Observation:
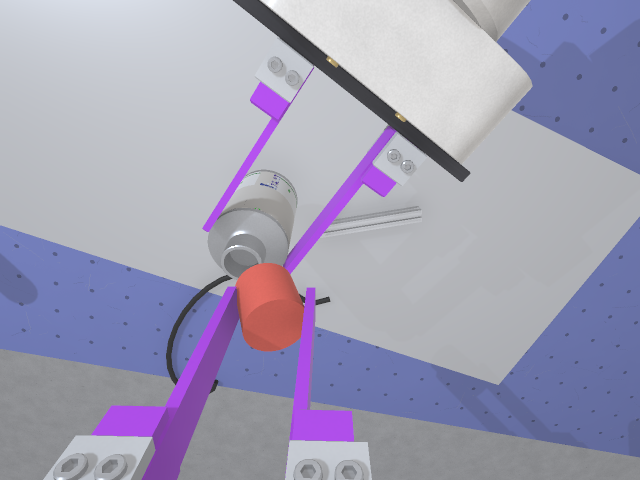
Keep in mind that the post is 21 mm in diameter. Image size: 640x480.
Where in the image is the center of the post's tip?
[241, 264]
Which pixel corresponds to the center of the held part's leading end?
[264, 287]
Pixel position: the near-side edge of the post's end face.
[246, 247]
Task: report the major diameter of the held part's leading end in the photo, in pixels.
59
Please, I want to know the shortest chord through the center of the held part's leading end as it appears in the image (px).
46
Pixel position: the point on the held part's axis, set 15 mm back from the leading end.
[270, 308]
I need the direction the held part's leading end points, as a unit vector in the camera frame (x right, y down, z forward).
[-0.31, -0.47, 0.82]
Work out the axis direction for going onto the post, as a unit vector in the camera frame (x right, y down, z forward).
[0.02, -0.49, 0.87]
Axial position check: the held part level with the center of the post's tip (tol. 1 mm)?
No
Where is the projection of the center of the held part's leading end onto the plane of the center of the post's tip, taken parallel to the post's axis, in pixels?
[270, 264]
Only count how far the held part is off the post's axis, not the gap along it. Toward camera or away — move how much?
4.9 mm away from the camera.
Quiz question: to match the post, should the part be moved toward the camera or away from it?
Away from it
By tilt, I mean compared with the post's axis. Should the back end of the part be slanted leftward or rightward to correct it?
It should be slanted leftward.
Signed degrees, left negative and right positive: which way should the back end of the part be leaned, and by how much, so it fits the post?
-18°
